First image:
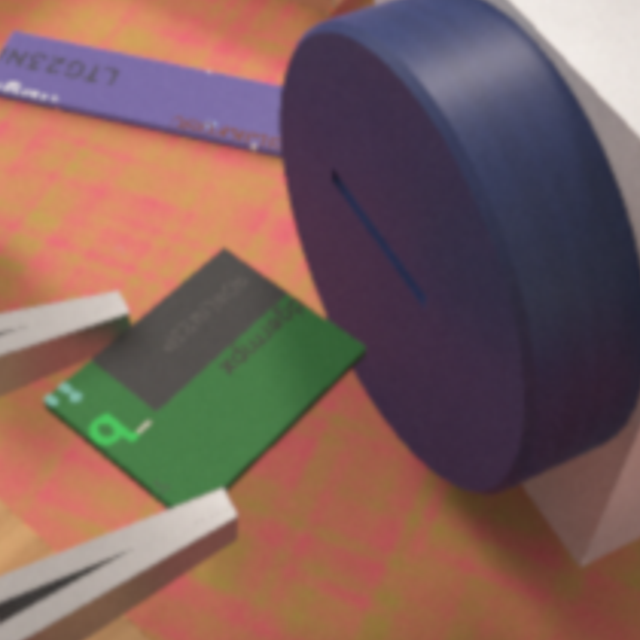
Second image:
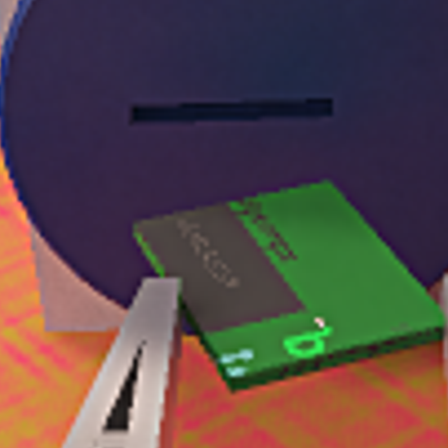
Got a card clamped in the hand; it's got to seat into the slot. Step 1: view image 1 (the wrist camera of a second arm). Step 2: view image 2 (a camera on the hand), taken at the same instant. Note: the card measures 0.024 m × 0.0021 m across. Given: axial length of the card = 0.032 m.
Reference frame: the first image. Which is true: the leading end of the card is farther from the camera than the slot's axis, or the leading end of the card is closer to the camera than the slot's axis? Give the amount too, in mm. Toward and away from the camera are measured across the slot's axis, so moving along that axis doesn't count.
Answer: farther, 5.0 mm
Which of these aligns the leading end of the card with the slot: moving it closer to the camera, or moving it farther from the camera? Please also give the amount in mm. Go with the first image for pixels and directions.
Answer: closer, 5.0 mm
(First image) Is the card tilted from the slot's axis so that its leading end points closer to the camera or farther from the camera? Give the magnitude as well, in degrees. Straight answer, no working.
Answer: farther, 13°
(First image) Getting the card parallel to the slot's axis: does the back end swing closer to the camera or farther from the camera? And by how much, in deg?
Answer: farther, 13°
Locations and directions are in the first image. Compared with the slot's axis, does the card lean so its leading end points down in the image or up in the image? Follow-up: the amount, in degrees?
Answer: up, 18°
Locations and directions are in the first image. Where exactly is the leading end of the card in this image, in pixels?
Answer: (293, 299)
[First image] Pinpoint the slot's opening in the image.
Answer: (376, 235)
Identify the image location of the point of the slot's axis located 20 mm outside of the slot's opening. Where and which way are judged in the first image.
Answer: (234, 289)
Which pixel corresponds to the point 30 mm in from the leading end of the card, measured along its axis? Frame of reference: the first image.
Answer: (126, 452)
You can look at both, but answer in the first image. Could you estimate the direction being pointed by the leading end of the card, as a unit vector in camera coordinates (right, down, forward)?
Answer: [0.65, -0.59, 0.48]
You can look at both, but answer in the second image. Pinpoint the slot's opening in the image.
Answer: (231, 111)
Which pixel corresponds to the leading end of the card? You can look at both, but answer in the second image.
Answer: (233, 208)
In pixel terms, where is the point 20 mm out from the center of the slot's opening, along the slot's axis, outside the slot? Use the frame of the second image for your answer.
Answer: (224, 195)
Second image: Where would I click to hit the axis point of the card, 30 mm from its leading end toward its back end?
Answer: (336, 346)
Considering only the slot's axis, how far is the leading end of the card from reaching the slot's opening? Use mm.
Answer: 11.8 mm
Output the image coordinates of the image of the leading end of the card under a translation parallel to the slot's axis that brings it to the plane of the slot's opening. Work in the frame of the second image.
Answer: (237, 158)
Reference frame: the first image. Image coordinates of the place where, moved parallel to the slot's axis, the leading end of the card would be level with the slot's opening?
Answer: (374, 268)
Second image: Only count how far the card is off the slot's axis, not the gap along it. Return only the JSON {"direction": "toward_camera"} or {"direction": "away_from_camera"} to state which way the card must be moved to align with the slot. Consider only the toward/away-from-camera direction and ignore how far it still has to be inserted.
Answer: {"direction": "toward_camera"}
